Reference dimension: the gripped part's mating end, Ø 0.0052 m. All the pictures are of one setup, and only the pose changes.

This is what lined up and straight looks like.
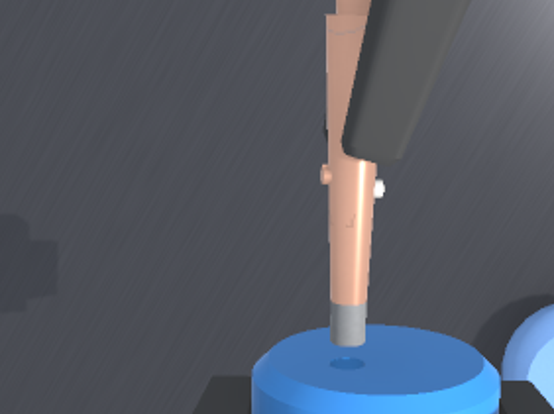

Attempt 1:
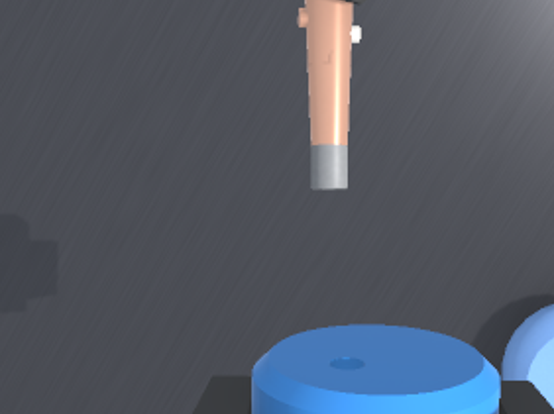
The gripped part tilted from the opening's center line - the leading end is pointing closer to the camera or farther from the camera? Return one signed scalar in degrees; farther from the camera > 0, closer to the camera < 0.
-12
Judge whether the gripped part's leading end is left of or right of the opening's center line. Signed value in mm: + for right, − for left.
-3.2
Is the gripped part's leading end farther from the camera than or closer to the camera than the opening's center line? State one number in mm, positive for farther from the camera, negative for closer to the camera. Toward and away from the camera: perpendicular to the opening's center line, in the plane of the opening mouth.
1.3
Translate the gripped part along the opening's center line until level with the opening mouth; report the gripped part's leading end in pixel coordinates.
(325, 360)
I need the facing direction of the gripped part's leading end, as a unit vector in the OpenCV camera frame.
[0.01, 1.00, -0.04]
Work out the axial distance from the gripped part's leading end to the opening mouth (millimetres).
26.0 mm

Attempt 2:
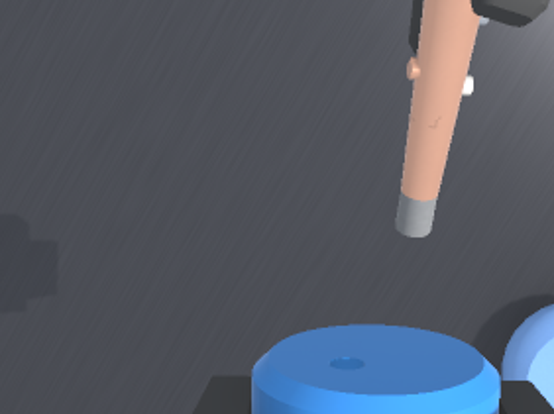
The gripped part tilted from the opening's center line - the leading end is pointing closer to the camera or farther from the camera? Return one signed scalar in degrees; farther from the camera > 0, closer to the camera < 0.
21
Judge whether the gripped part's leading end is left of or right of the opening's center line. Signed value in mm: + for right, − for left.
9.0
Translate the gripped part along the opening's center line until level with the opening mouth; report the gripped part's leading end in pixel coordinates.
(407, 365)
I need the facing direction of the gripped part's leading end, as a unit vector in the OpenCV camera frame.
[-0.13, 0.86, 0.50]
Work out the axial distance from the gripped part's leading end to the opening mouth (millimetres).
20.8 mm

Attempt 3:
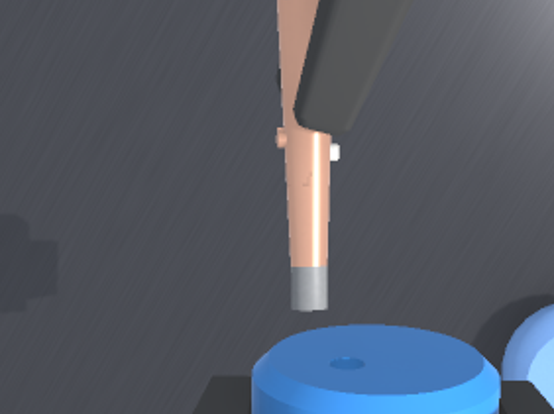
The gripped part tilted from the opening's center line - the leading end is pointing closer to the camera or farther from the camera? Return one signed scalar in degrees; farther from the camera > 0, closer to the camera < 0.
-11
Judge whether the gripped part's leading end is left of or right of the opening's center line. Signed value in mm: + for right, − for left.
-5.7
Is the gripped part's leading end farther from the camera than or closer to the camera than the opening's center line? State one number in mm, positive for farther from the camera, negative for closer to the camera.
-1.2
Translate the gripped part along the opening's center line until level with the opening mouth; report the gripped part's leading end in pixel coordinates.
(308, 365)
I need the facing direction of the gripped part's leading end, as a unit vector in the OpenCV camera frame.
[0.01, 1.00, -0.03]
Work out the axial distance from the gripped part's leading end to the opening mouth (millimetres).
8.6 mm

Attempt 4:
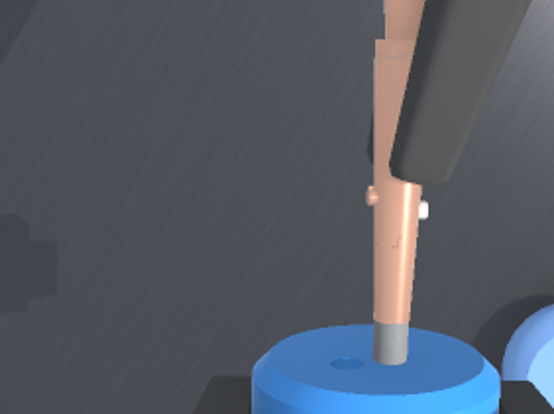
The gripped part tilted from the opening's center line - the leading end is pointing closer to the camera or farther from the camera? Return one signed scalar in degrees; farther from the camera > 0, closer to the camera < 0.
-1
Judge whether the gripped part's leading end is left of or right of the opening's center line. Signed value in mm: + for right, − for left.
6.4
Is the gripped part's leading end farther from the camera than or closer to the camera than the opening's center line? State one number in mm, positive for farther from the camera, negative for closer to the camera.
1.8
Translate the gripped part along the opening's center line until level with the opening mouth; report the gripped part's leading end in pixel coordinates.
(389, 360)
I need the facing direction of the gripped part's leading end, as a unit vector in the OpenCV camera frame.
[-0.04, 0.99, 0.15]
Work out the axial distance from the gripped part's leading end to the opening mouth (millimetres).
0.2 mm

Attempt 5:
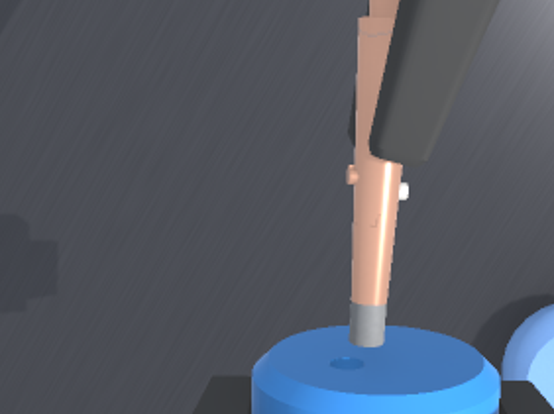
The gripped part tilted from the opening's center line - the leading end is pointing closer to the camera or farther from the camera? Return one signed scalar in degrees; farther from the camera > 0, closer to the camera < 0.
-3
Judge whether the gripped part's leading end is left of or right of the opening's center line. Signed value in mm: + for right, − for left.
2.8
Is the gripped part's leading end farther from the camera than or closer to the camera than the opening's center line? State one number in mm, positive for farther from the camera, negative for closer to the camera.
0.7
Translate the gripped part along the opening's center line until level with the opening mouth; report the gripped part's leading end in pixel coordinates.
(365, 362)
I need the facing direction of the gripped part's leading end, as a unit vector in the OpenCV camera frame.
[-0.07, 0.99, 0.12]
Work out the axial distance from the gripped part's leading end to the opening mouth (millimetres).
3.1 mm

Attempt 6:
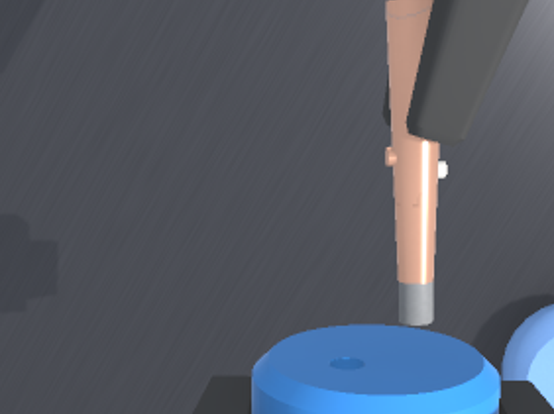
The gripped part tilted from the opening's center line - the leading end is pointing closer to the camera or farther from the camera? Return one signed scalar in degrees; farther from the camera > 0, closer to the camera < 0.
-3
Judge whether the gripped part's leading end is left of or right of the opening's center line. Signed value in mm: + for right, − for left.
10.1
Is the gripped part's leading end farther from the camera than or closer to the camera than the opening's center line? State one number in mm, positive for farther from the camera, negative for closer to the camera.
3.1
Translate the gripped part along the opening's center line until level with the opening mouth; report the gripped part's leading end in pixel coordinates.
(414, 359)
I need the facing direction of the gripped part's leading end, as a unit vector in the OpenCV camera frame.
[0.01, 0.99, 0.11]
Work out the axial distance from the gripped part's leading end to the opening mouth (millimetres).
5.9 mm

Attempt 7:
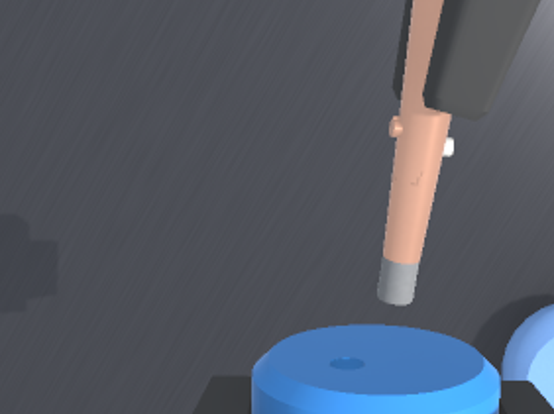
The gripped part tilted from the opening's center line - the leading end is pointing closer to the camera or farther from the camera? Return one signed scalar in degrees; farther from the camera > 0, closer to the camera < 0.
7
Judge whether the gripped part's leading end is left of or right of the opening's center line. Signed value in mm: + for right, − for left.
6.6
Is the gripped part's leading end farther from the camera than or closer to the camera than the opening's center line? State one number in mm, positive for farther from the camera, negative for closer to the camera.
-3.1
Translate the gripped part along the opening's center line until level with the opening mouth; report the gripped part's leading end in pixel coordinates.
(391, 372)
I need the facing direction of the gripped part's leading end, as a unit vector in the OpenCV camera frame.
[-0.15, 0.95, 0.27]
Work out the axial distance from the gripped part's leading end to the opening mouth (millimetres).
11.1 mm
